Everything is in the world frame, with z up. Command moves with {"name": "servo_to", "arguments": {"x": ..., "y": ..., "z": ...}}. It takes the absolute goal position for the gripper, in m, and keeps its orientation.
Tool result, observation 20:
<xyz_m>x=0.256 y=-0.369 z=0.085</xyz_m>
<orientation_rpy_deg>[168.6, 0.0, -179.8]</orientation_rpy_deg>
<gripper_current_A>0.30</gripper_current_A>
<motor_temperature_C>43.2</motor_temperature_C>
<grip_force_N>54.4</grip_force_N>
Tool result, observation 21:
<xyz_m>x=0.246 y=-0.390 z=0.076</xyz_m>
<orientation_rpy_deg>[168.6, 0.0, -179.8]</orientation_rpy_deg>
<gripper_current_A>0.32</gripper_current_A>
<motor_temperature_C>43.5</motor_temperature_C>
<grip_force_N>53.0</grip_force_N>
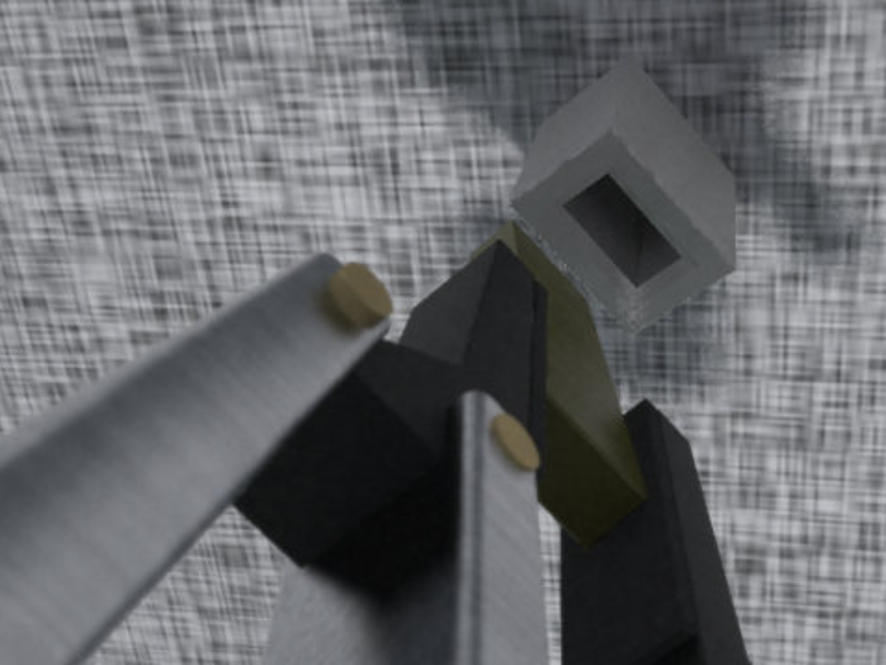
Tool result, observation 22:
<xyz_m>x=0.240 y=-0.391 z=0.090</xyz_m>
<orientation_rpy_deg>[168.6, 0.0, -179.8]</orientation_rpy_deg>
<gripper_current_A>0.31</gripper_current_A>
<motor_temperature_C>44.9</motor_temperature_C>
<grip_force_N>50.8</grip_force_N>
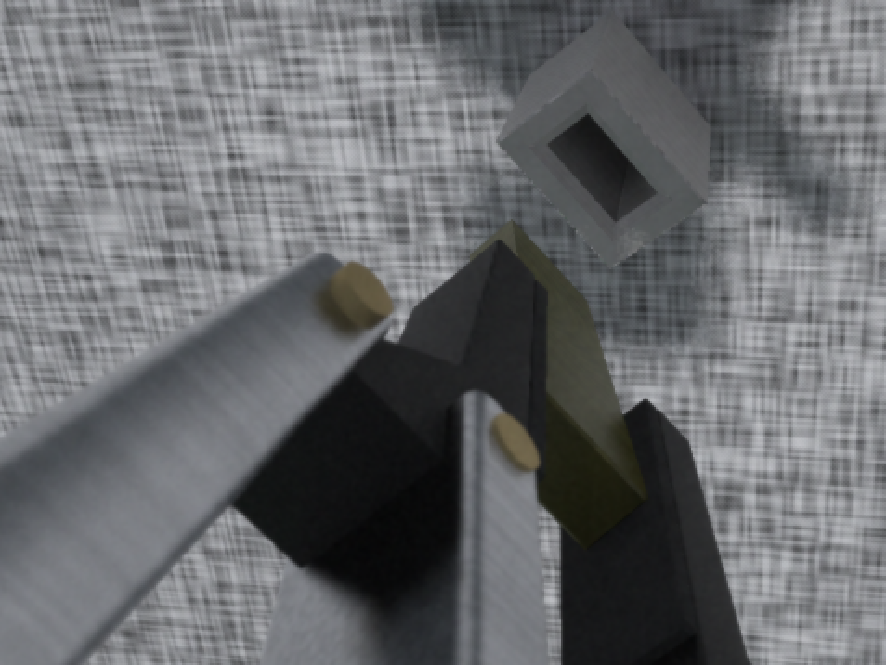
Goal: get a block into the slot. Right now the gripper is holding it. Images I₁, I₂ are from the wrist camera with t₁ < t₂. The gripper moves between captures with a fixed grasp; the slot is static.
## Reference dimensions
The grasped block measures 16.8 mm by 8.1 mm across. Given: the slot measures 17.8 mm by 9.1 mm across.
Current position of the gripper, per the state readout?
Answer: x=0.240 y=-0.391 z=0.090
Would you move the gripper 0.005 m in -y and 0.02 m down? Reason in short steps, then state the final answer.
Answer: Now at x=0.240 y=-0.391 z=0.090
Move by x=0.000 y=-0.005 z=-0.020
x: 0.240 + 0.000 = 0.240
y: -0.391 - 0.005 = -0.396
z: 0.090 - 0.020 = 0.070
So: {"name": "servo_to", "arguments": {"x": 0.240, "y": -0.396, "z": 0.070}}
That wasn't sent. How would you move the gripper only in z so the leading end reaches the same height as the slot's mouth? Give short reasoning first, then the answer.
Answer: Now at x=0.240 y=-0.391 z=0.090
Move by x=0.000 y=0.000 z=-0.023
x: 0.240 + 0.000 = 0.240
y: -0.391 + 0.000 = -0.391
z: 0.090 - 0.023 = 0.067
So: {"name": "servo_to", "arguments": {"x": 0.240, "y": -0.391, "z": 0.067}}
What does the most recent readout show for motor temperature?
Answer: 44.9 C
